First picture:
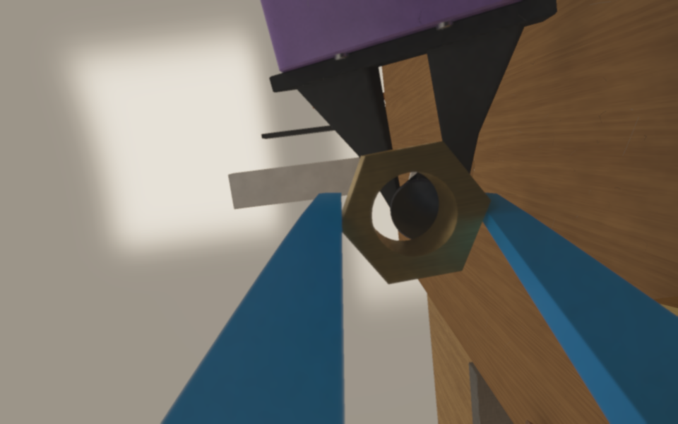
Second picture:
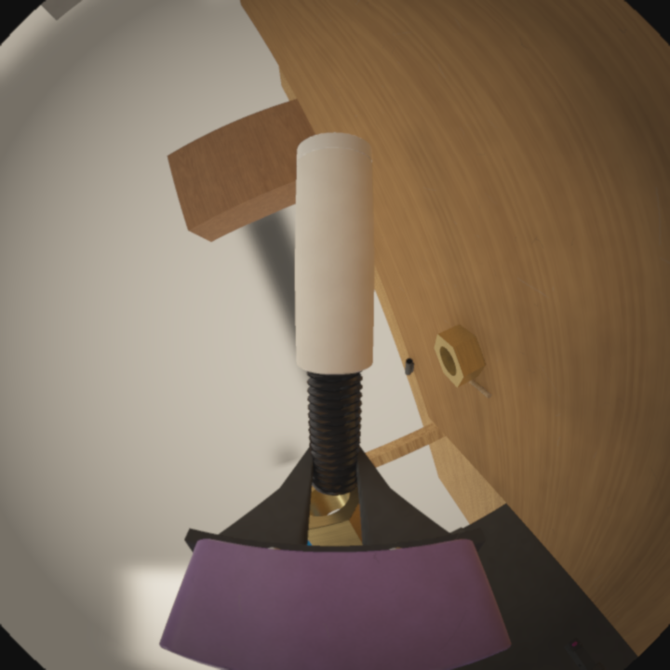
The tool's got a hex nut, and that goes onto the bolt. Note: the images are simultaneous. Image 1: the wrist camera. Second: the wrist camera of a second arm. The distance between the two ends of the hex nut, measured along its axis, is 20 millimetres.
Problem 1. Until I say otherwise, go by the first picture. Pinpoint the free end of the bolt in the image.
(420, 211)

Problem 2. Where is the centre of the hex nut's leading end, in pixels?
(402, 205)

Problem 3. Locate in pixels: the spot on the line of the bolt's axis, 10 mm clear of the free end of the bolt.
(416, 218)

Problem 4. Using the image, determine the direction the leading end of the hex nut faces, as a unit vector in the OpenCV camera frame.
[0.00, -0.15, 0.99]

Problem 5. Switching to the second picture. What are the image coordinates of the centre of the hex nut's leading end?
(326, 498)

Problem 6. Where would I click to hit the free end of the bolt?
(334, 481)

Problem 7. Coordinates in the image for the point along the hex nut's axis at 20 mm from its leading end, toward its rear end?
(340, 523)

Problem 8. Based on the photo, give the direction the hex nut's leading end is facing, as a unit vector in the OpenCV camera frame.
[-0.36, -0.93, -0.13]

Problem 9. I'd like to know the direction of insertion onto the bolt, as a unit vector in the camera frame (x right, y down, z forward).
[0.00, -0.99, -0.16]

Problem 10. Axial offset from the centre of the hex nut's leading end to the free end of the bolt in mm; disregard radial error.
8 mm

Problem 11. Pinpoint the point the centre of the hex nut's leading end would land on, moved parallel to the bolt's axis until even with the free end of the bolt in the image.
(325, 487)

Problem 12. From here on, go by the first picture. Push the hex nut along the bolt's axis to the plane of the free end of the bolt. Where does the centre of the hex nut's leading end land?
(407, 200)

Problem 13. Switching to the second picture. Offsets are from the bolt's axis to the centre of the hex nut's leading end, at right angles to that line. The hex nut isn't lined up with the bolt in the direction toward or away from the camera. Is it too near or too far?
Too near

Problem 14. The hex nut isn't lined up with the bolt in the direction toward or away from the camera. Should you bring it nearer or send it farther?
Farther

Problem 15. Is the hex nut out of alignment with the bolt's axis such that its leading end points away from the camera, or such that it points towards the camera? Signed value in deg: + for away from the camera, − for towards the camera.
2

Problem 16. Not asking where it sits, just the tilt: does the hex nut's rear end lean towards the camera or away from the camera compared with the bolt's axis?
towards

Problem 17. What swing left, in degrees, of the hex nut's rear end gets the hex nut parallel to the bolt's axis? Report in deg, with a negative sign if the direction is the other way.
21

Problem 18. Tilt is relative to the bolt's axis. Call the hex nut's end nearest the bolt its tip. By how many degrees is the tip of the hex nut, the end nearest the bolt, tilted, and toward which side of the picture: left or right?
21° to the left

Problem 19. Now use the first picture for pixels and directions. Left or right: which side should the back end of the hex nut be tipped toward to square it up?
Left

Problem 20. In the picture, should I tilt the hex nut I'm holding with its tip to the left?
No
